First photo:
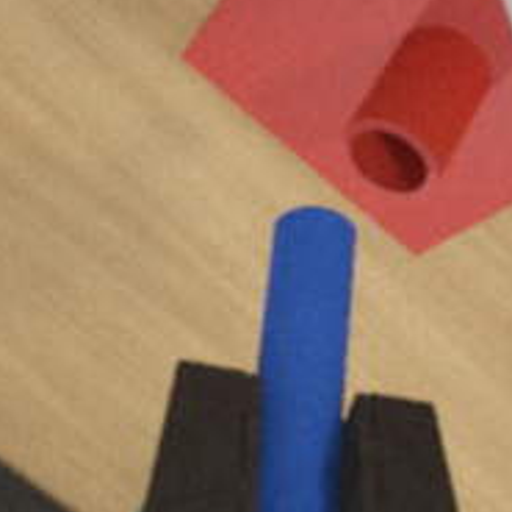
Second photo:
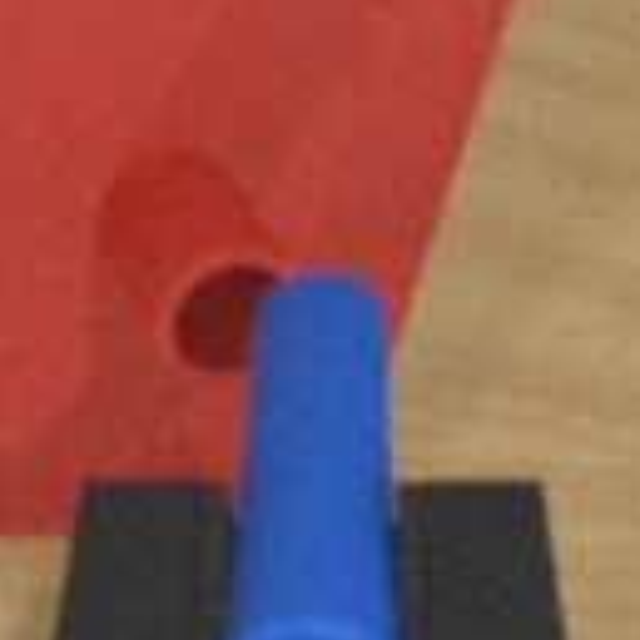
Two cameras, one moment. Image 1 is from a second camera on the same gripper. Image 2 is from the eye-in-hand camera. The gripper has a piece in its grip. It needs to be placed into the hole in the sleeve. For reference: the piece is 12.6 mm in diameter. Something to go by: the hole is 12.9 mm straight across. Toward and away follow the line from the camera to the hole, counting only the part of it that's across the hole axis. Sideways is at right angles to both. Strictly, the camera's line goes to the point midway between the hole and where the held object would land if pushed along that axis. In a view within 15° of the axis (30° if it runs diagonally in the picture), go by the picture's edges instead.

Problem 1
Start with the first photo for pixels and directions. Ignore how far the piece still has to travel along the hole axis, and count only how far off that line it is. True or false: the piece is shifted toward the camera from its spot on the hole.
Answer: False

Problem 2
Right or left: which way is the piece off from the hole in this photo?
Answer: It's off to the left.

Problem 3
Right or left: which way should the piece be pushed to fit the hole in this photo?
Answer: It should be pushed to the right.

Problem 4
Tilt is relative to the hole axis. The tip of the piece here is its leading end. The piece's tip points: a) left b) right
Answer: a

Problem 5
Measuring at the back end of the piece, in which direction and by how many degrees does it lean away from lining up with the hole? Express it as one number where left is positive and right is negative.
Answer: -22°

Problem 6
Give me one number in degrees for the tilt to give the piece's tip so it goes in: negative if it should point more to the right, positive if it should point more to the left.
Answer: -22°
